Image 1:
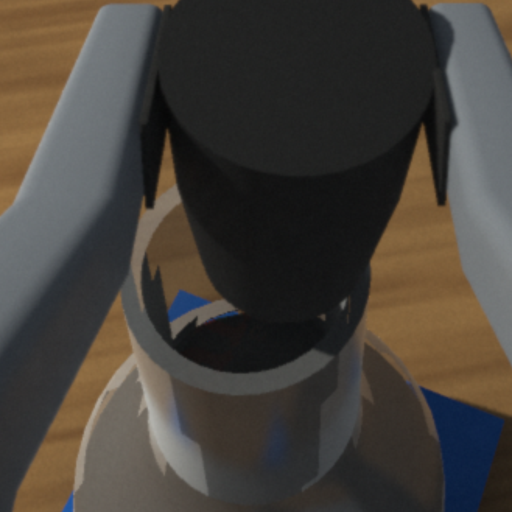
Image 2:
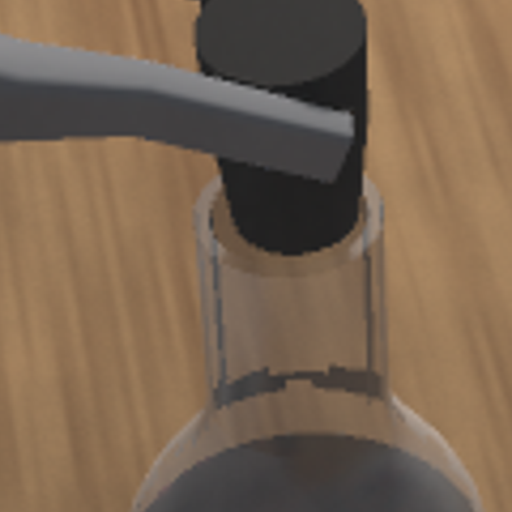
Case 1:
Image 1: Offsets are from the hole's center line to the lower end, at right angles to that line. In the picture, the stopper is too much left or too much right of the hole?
Too much right

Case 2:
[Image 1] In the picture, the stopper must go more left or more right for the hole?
More left

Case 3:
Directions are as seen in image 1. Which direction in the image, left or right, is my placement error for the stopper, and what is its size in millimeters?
Right, 4.6 mm

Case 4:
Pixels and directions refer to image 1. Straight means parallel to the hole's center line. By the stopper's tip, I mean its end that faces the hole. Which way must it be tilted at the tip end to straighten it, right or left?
right

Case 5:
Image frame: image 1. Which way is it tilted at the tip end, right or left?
left

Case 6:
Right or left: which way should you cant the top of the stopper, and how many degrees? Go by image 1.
Left, 2 degrees

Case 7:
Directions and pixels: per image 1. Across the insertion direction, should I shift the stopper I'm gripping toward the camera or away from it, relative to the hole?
I should shift it toward the camera.

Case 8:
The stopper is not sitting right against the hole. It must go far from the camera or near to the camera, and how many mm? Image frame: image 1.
Near to the camera, by 1.0 mm.

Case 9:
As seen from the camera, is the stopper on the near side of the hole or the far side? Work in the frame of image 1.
far
